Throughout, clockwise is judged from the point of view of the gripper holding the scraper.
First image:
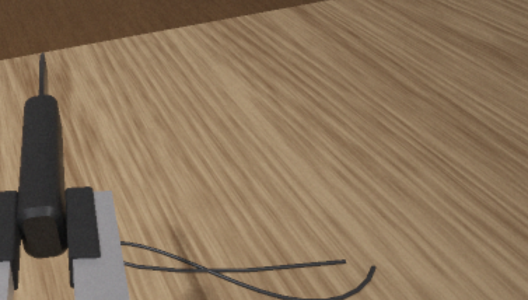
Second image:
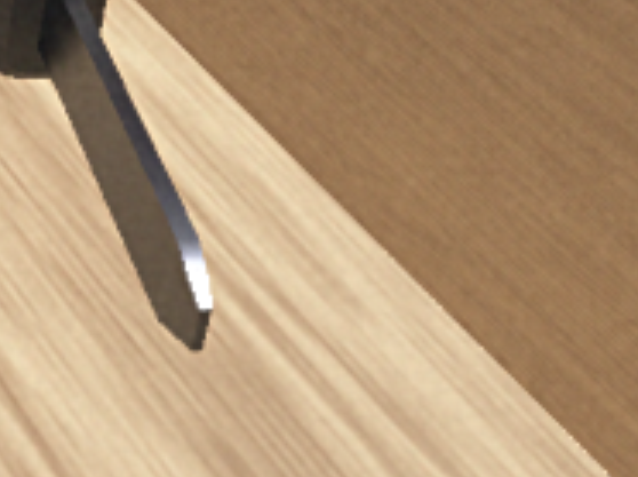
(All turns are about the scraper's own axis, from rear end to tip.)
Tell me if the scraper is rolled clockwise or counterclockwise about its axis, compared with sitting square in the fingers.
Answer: Counterclockwise

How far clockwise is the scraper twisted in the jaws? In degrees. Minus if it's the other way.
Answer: -6.3
